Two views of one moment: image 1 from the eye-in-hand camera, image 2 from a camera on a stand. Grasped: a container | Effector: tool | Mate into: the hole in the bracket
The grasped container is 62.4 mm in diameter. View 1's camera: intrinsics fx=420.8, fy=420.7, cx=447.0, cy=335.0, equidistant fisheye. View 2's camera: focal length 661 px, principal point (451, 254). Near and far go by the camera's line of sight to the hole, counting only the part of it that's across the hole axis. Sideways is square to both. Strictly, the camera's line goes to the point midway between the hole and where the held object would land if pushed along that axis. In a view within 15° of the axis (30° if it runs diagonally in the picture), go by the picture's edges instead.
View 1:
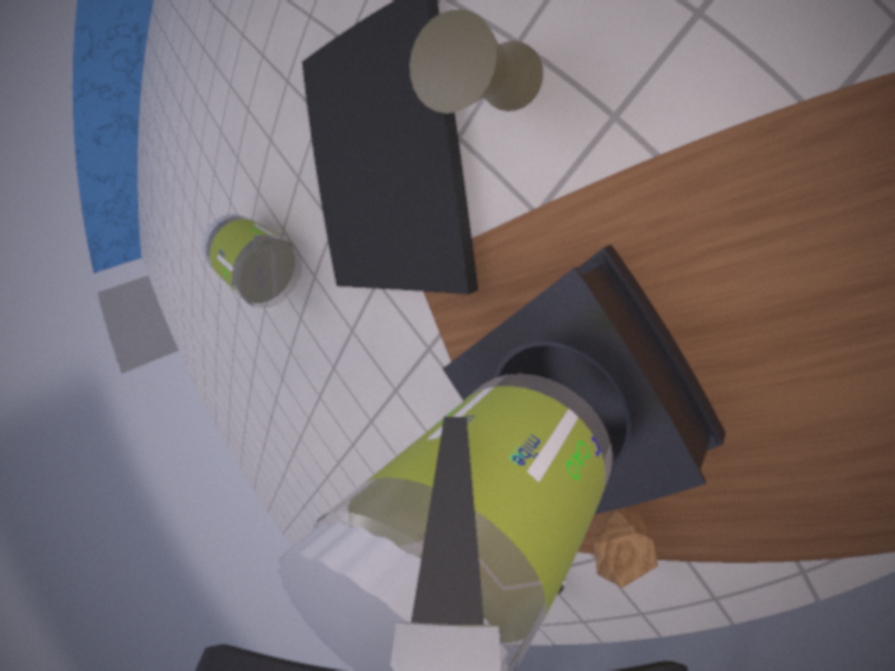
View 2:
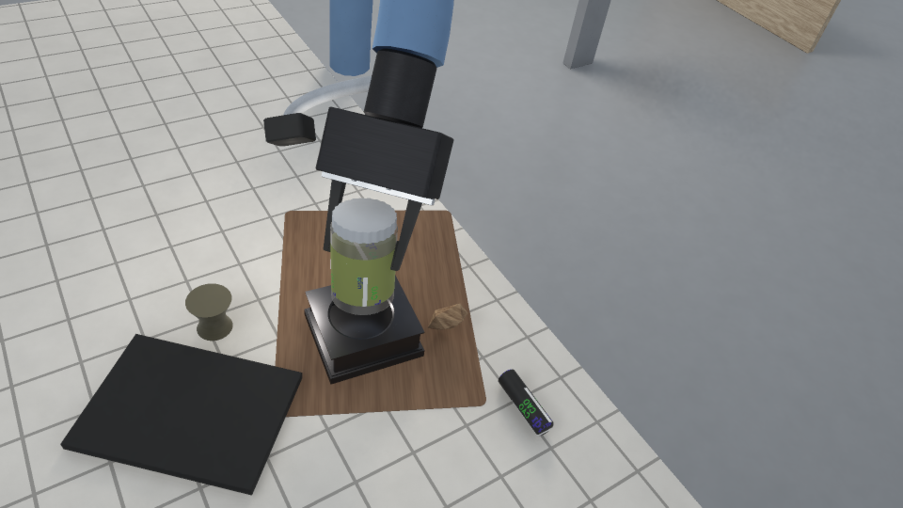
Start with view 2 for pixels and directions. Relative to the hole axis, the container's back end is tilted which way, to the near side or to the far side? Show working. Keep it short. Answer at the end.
Leading end at (362, 295)
50 mm back along its center line: (363, 255)
If it were straight, that would be at (363, 261)
The difference has a component of 6.5 px to the far side
At about 0.76 px/mm, that's 6.5 / 0.76 = 8.6 mm
Its back end leans asin(8.6 / 50) = 10° that way, so its leading end points to the near side
=> Far side
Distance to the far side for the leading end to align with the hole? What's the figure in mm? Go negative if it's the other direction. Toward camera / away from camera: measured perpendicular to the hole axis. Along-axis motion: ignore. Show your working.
View 2: leading end at (362, 295), hole at (361, 312)
View 1: leading end at (533, 447), hole at (555, 416)
Let g be the gap along the axis, d the offset away from view 2's camera, and s the offset to the right in view 2
s ≈ 1.1 mm
In view 2 it looks 16.8 mm out along the axis: 0.63 g + 0.78 d = 16.8
In view 1 it looks 14.3 mm out along the axis: 0.66 g - 0.61 d + 0.44 s = 14.3
Solving: g = 23.4 mm, d = 2.7 mm
=> -2.7
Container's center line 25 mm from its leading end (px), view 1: (505, 484)
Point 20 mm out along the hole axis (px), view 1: (531, 440)
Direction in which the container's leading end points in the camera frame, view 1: [0.52, -0.30, 0.80]
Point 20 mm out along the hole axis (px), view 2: (361, 300)
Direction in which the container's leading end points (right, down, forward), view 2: [-0.10, 0.81, 0.58]
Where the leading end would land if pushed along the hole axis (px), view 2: (362, 310)
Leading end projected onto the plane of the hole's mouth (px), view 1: (561, 418)
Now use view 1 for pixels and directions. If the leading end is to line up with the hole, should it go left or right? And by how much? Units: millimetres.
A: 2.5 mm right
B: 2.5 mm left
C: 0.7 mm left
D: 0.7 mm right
B
